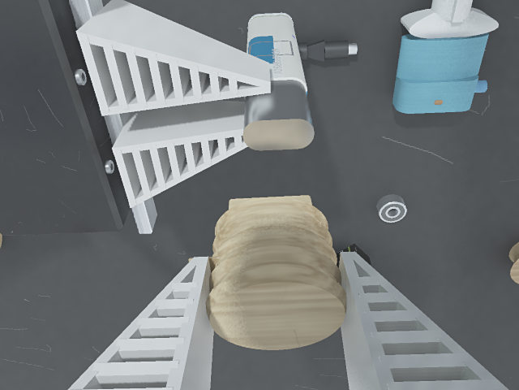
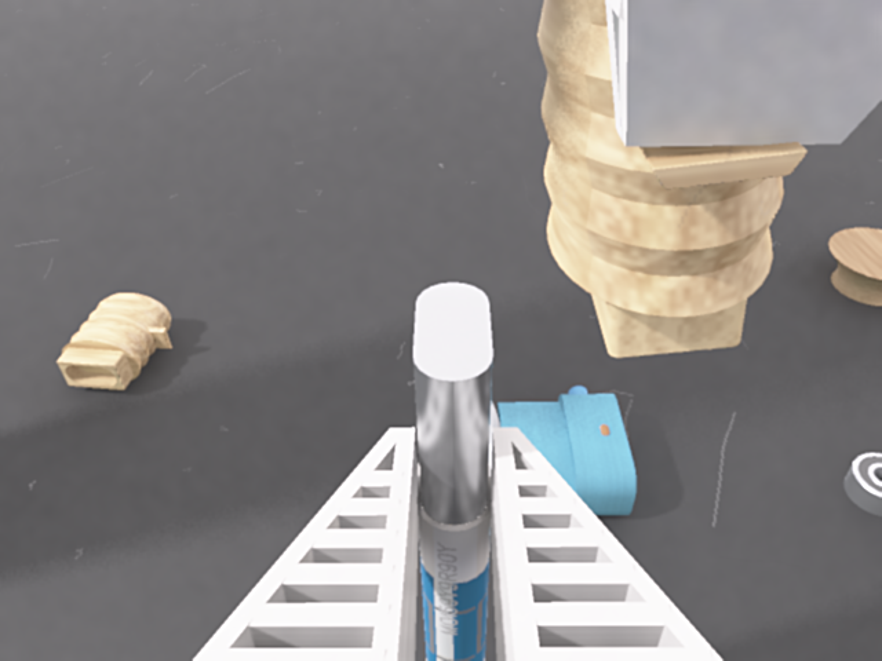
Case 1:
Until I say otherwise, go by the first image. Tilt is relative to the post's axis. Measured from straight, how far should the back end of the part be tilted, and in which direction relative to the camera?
6.6°, away from the camera
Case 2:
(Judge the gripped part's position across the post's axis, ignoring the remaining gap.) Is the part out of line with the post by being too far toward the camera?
No
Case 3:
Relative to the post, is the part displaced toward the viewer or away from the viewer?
Away from the viewer
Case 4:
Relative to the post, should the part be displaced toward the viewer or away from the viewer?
Toward the viewer
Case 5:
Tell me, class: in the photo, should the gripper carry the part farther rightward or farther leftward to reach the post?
It should carry it farther rightward.
